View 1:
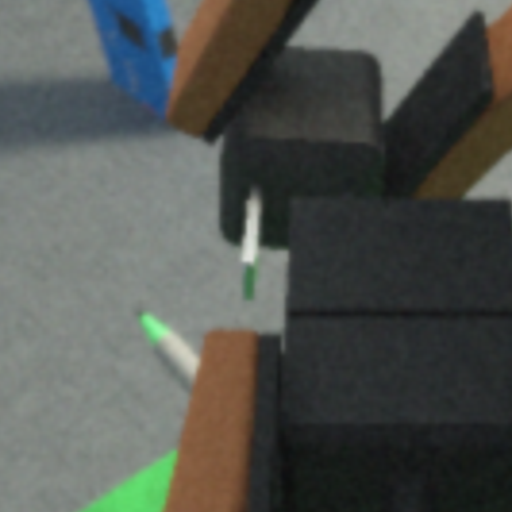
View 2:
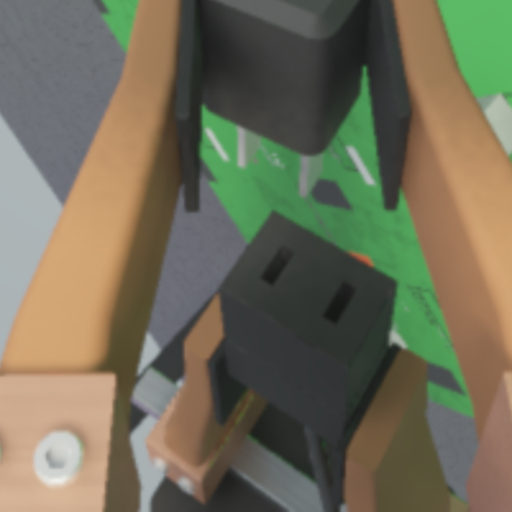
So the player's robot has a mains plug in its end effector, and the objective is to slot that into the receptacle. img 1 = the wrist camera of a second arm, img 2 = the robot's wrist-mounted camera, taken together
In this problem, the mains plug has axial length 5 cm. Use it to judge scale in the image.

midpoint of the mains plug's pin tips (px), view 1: x=296, y=285
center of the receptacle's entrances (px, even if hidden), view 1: x=400, y=255
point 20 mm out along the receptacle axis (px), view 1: x=397, y=157
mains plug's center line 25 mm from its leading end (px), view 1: x=301, y=181
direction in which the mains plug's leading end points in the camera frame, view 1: [0.00, 0.59, -0.80]
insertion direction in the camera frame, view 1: [0.00, 0.65, -0.76]
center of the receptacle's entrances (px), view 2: x=308, y=283
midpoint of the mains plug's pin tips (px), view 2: x=279, y=170
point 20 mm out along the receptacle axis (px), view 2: x=308, y=223
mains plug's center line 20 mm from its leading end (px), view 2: x=282, y=98
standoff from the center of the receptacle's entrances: 8.2 mm
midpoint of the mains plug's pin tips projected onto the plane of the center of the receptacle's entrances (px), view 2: x=280, y=194
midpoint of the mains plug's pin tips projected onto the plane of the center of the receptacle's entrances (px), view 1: x=293, y=328

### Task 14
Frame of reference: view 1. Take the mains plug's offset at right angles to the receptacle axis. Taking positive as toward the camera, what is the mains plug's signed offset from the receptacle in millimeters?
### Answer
-12.5 mm

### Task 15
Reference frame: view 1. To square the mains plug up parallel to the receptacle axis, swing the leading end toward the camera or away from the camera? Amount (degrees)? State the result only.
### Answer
4° away

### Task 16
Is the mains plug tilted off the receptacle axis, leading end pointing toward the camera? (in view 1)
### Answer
yes

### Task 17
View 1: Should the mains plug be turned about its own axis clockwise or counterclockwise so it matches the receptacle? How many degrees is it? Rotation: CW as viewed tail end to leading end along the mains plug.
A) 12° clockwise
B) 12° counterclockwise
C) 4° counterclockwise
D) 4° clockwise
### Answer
D

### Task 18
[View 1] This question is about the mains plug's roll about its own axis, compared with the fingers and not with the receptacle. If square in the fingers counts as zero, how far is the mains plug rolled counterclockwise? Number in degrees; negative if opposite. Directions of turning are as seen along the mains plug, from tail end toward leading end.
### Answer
-30

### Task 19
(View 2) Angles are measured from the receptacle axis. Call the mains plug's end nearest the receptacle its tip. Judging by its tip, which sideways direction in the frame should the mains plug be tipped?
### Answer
Right

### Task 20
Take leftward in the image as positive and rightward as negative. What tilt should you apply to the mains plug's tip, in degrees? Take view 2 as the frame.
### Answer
-2°

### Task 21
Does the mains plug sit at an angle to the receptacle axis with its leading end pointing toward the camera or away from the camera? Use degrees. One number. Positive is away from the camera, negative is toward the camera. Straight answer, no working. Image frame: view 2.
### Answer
-4
